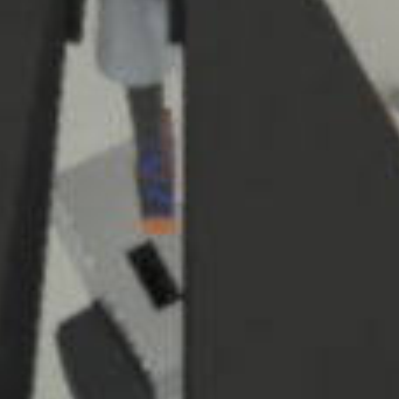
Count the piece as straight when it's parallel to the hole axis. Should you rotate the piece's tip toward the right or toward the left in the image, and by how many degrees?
Toward the left, 4°
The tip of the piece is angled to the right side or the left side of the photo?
It is angled to the right side.
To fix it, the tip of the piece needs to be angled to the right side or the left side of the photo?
It needs to be angled to the left side.
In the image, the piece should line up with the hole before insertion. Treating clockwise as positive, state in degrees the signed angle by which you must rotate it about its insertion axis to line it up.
-29°
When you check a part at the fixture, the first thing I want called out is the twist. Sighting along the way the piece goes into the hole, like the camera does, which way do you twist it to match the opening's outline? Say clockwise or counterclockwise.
counterclockwise
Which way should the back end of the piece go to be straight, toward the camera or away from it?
Toward the camera, by 8°.
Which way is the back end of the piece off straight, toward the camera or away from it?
Away from the camera, by 8°.
